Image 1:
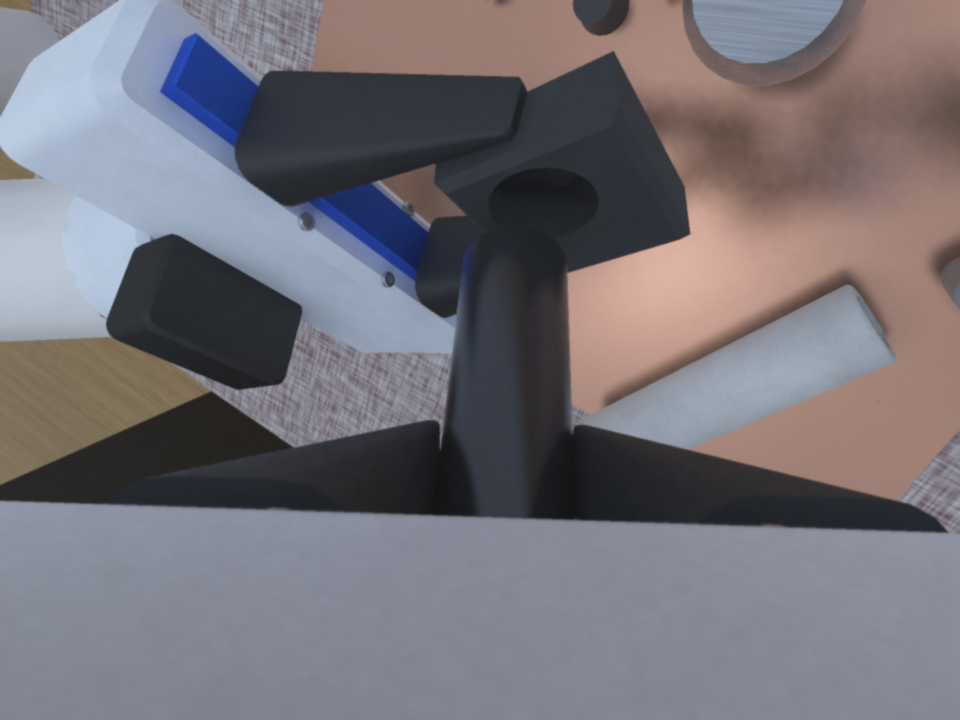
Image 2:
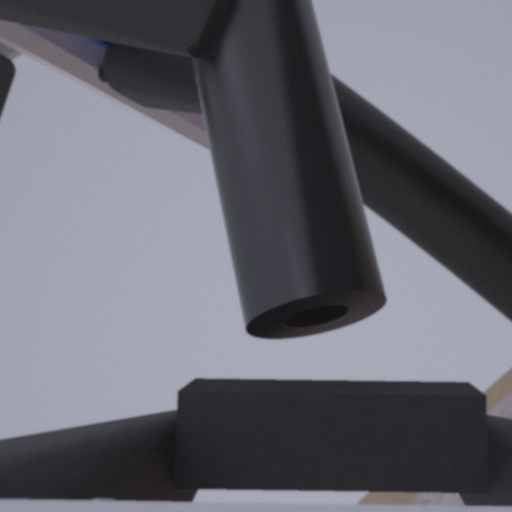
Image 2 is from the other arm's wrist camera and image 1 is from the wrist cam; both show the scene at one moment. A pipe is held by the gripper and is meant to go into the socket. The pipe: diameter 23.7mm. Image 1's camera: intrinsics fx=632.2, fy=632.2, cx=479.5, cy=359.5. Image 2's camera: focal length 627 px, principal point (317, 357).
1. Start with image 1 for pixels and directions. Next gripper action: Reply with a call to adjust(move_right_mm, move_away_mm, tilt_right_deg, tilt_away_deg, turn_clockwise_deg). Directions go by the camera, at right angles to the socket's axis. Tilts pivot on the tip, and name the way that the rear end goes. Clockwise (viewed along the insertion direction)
adjust(6.3, -8.3, 1, 14, 0)
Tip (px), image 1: (514, 267)
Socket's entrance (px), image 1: (543, 205)
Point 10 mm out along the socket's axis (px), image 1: (543, 243)
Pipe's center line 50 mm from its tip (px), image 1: (506, 460)
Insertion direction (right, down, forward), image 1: [0.04, -0.91, 0.42]
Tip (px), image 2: (316, 316)
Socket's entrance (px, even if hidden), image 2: (292, 385)
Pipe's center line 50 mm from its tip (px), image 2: (258, 56)
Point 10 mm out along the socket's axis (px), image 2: (293, 329)
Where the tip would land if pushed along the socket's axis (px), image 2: (315, 382)
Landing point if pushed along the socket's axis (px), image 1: (515, 228)
